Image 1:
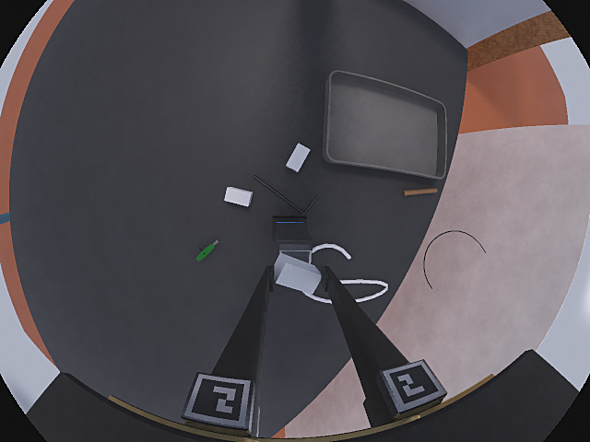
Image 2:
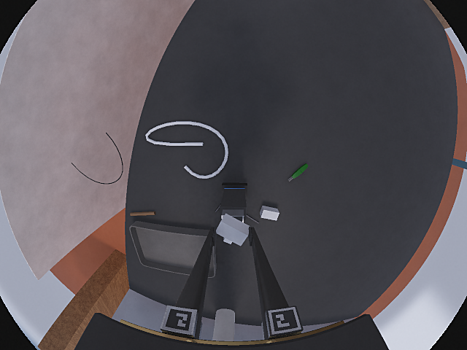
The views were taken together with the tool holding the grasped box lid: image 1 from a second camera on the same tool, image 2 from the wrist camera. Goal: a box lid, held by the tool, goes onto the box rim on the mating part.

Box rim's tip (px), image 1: (295, 257)

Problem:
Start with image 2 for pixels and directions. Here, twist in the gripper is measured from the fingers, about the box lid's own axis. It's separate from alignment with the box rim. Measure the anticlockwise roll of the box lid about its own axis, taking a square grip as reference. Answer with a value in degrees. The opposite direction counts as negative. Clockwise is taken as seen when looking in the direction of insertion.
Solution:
-26
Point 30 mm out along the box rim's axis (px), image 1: (299, 274)
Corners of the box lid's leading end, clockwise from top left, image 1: (280, 252), (314, 265), (304, 282), (270, 271)
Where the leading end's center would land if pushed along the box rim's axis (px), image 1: (291, 260)

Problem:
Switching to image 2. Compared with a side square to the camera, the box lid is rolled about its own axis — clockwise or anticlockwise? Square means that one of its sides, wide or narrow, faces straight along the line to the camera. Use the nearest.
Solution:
Clockwise
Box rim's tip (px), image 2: (232, 220)

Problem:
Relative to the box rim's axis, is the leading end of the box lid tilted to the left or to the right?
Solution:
Right
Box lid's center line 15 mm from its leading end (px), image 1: (299, 277)
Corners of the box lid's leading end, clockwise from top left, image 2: (225, 213), (250, 226), (243, 236), (220, 223)

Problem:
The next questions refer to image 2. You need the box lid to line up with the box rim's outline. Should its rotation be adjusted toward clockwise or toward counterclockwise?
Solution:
It should be adjusted toward counterclockwise.

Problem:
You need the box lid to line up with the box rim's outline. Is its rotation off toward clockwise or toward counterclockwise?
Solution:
It's off toward clockwise.
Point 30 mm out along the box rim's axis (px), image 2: (231, 235)
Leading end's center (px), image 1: (293, 268)
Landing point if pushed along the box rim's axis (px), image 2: (235, 218)
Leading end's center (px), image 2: (235, 225)
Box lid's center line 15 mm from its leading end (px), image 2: (231, 232)

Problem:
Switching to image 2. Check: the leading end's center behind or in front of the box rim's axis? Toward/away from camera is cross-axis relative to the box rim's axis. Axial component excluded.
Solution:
In front
